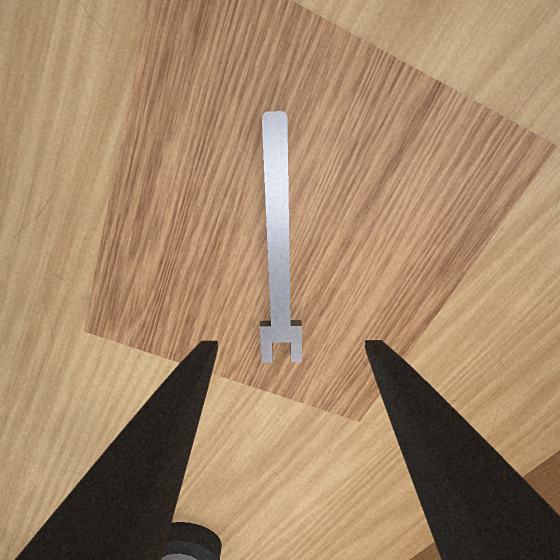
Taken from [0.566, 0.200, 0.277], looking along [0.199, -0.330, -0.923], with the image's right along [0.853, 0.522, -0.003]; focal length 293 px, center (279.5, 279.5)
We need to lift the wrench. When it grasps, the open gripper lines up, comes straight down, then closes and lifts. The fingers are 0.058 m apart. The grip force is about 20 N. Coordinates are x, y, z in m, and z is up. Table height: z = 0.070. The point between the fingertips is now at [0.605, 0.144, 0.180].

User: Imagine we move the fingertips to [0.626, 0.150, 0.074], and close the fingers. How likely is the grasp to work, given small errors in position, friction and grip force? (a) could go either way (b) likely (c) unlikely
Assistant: c
